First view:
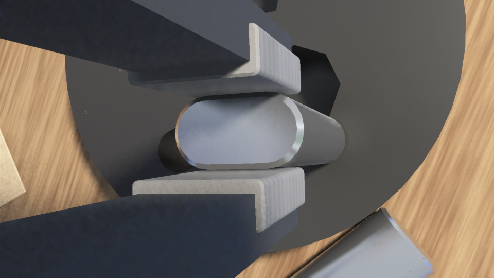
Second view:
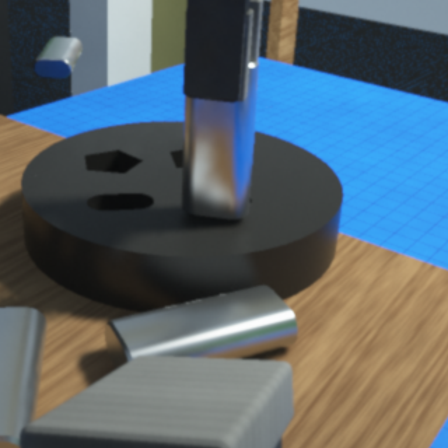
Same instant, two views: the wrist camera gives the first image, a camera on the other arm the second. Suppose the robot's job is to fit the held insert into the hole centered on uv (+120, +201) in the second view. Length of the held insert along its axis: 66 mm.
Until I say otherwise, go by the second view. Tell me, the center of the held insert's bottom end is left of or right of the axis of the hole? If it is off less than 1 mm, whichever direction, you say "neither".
Right
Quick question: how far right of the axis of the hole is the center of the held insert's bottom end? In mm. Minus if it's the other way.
40.8
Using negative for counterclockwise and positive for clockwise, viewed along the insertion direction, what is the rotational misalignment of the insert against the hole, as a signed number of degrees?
+24°
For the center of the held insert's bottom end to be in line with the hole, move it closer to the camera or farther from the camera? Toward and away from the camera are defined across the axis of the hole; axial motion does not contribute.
Farther
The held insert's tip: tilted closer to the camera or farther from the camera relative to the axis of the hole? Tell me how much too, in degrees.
2° closer
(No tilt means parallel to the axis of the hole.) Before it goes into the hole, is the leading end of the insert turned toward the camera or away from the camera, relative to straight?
toward
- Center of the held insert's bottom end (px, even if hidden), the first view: (302, 140)
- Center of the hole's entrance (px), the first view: (191, 143)
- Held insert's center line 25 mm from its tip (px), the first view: (284, 138)
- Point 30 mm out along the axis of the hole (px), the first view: (151, 144)
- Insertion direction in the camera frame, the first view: [0.31, 0.00, 0.95]
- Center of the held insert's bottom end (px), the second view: (215, 211)
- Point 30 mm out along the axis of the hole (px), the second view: (120, 137)
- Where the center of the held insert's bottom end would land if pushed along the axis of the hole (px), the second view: (214, 215)
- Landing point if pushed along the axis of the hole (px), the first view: (303, 140)
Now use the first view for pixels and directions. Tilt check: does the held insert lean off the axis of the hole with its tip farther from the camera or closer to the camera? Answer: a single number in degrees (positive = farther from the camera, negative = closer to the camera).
-1
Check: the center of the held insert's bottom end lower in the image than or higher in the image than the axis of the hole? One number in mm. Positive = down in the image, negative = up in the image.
-0.1
